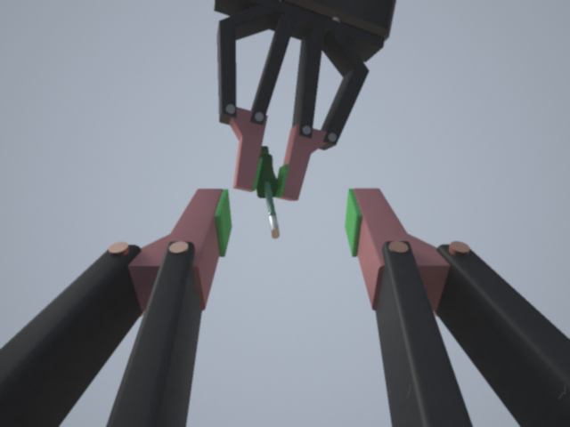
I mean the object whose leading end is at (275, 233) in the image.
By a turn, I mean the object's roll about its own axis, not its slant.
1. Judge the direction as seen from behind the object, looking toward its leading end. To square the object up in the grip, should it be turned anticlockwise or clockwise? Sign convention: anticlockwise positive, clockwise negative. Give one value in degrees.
19

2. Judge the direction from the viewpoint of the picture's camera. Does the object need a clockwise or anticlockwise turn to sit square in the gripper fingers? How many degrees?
19 deg clockwise
